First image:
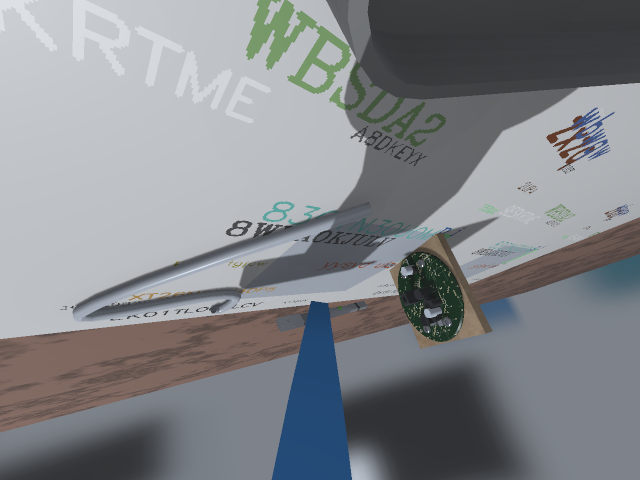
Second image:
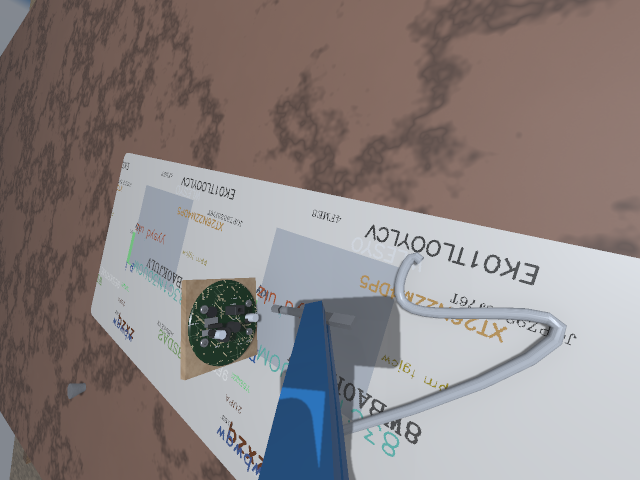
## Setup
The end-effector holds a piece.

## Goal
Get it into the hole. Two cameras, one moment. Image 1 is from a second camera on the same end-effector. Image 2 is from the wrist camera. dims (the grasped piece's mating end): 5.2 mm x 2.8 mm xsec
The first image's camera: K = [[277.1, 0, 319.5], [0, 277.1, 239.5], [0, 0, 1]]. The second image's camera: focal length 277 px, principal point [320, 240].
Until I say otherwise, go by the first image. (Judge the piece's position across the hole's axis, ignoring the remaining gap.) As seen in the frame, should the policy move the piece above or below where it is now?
Below
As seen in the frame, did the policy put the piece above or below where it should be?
Above
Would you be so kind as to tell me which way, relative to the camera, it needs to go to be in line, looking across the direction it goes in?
Toward the camera
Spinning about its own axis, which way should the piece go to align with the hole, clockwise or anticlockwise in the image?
It should go clockwise.
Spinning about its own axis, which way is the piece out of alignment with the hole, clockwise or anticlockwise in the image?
It's out anticlockwise.
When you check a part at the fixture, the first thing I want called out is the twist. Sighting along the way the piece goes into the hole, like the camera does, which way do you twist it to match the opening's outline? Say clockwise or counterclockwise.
clockwise
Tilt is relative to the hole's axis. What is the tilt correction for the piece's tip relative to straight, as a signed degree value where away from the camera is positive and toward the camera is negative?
-8°
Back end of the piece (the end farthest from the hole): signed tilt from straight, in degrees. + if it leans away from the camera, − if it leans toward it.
-8°
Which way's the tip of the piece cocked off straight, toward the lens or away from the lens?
Away
